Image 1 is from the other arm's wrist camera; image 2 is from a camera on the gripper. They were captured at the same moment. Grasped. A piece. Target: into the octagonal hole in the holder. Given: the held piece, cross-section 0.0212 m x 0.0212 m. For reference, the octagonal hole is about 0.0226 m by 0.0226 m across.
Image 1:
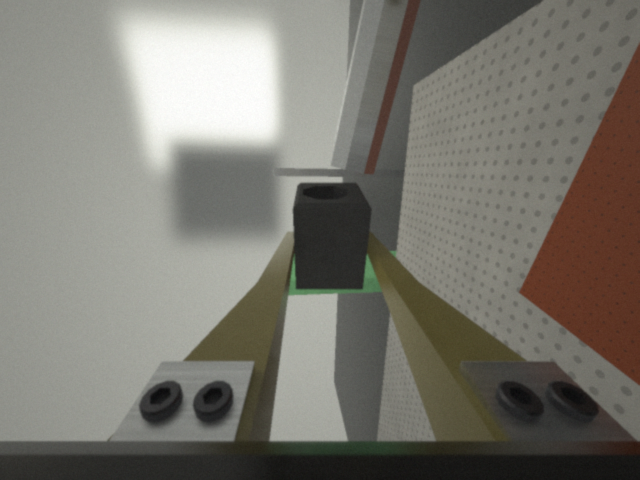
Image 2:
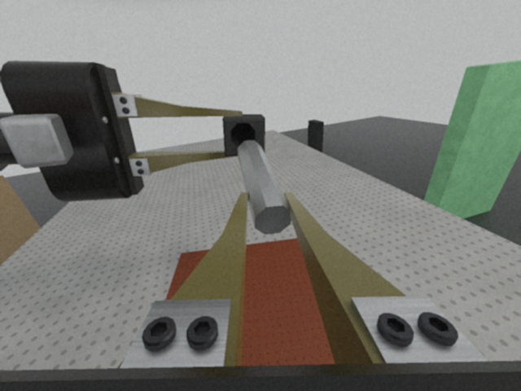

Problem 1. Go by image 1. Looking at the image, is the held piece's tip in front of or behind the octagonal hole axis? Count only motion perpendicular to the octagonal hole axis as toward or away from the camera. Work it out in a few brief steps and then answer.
Tip at (350, 169), octagonal hole at (325, 192)
Gap along the axis ≈ 9.9 mm
Pushed straight in, it lands at (349, 189)
Its miss has a component of 3.7 px away from the viewer
Scale that way ≈ 0.57 px/mm
Offset = 3.7 / 0.57 = 6.5 mm
=> Behind

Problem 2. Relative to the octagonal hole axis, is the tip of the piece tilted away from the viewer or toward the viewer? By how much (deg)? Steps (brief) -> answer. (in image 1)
If it were straight, the piece would be seen about 78° from end-on
It's seen about 86° from end-on
Its rear end leans 86 - 78 = 8° away from the viewer, so its tip points toward the viewer
=> Toward, 8°

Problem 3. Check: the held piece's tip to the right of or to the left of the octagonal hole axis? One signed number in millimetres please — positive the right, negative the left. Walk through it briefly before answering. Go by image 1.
Tip at (350, 169), octagonal hole at (325, 192)
Gap along the axis ≈ 9.9 mm
Pushed straight in, it lands at (349, 189)
Its miss has a component of 23.7 px to the right
Scale that way ≈ 2.0 px/mm
Offset = 23.7 / 2.0 = 11.8 mm
=> 11.8

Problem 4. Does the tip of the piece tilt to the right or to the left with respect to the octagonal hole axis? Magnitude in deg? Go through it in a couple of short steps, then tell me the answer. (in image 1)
Tip at (350, 169)
50 mm back along its center line: (379, 50)
If it were straight, that would be at (359, 44)
The difference has a component of 21.9 px to the right
At about 2.44 px/mm, that's 21.9 / 2.44 = 9.0 mm
Its rear end leans asin(9.0 / 50) = 10° that way, so its tip points to the left
=> Left, 10°
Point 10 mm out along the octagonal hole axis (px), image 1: (326, 171)
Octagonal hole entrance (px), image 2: (243, 135)
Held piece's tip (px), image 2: (249, 151)
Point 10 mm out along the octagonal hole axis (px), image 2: (243, 137)
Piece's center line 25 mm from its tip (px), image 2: (254, 165)
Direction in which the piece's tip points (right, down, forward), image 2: [-0.17, -0.59, 0.79]
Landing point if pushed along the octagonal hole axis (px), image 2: (249, 149)
